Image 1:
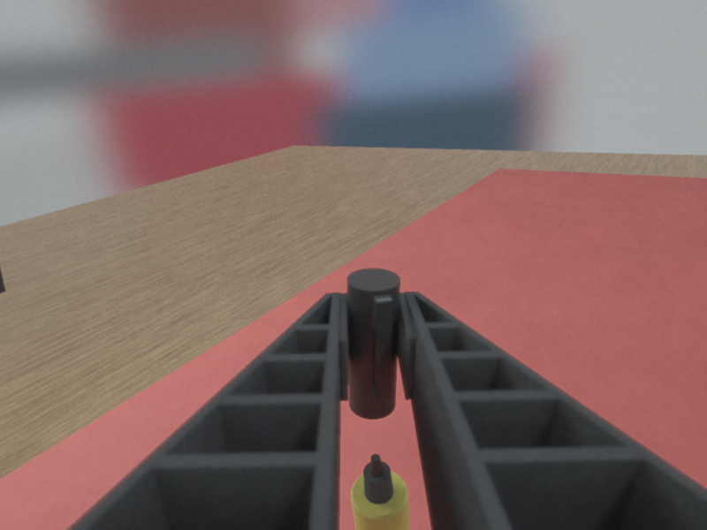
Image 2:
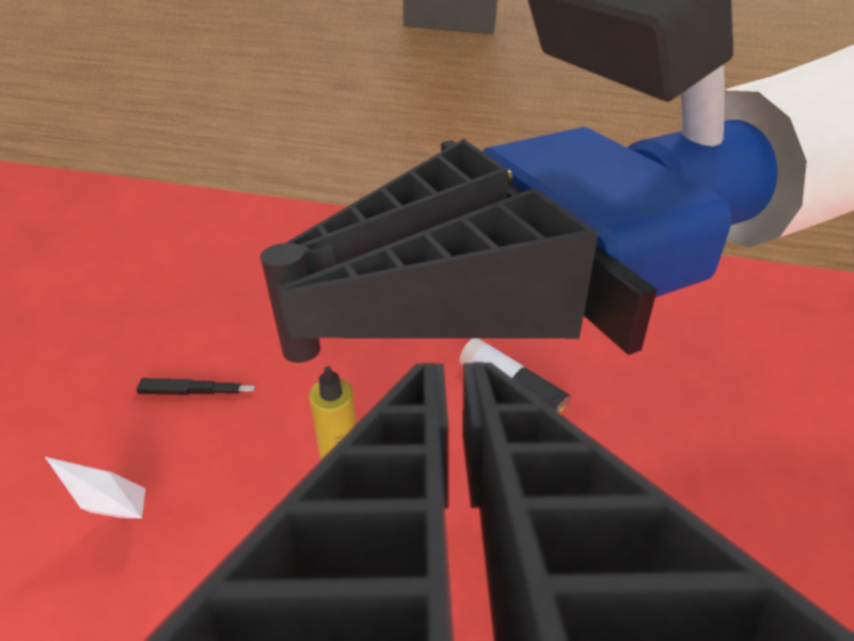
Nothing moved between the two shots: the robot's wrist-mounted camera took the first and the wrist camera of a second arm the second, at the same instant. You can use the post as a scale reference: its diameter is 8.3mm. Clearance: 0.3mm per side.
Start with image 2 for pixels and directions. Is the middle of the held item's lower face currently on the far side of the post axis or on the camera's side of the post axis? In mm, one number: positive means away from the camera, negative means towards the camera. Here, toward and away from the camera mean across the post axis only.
-1.0
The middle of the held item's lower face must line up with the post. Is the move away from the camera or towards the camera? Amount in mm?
Away, 1.0 mm
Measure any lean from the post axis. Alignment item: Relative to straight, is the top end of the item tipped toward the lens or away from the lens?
The top end is tipped 5.0° away from the lens.
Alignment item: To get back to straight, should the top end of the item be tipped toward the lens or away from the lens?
The top end should be tipped 5.0° toward the lens.
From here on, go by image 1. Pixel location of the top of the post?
[375, 457]
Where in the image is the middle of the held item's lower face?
[372, 403]
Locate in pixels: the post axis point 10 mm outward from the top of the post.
[372, 429]
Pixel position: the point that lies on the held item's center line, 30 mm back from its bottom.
[373, 307]
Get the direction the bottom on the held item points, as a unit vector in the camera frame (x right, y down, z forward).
[0.01, 0.92, 0.40]
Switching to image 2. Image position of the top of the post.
[327, 368]
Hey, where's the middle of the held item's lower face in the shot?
[301, 350]
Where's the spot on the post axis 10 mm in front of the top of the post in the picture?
[324, 348]
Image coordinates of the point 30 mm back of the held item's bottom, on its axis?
[286, 275]
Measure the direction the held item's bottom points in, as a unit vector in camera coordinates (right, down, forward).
[0.02, 0.78, 0.62]
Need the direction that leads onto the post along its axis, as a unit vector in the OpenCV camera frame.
[-0.02, 0.73, 0.68]
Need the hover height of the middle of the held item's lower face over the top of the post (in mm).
11.7 mm
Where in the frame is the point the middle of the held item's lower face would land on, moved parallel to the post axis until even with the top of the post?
[306, 374]
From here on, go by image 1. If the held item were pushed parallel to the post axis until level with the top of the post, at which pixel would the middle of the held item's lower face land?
[375, 435]
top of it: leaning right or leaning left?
right
